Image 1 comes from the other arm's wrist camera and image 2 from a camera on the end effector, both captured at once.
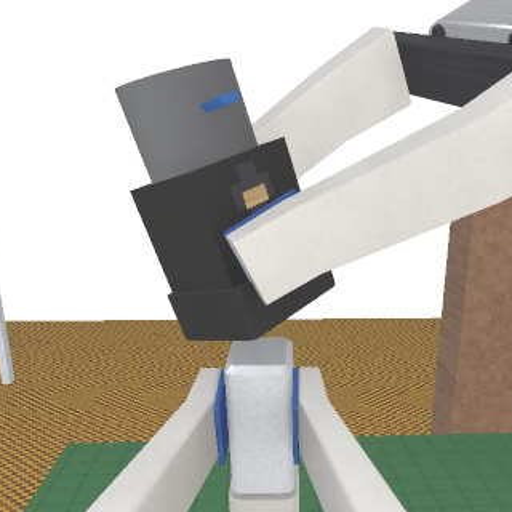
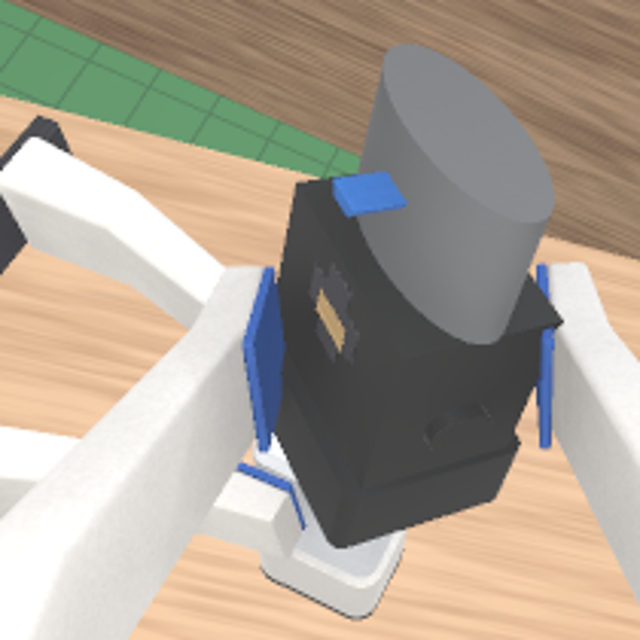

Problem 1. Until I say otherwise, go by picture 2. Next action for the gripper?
Tilt the held part's back end 7.4 degrees left and 15.5 degrees closer to the camera, pivoting on its leading end. Twist it 39.7 degrees counterclockwise, as seen from its back end. Move the held part 5.7 mm left and 2.9 mm farther from the camera. Then push it straight on.
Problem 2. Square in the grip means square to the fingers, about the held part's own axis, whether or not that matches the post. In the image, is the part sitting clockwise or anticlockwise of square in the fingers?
anticlockwise
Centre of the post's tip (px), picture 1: (259, 350)
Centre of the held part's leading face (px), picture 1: (261, 312)
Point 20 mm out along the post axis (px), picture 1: (257, 283)
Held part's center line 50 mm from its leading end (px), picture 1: (198, 135)
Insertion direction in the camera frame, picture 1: [0.01, 0.90, 0.44]
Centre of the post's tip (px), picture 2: (337, 438)
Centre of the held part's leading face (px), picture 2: (371, 434)
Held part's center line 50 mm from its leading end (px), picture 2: (439, 213)
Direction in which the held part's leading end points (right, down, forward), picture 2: [-0.26, 0.68, 0.69]
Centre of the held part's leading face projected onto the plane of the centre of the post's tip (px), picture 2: (368, 456)
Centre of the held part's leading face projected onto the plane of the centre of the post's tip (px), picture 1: (262, 342)
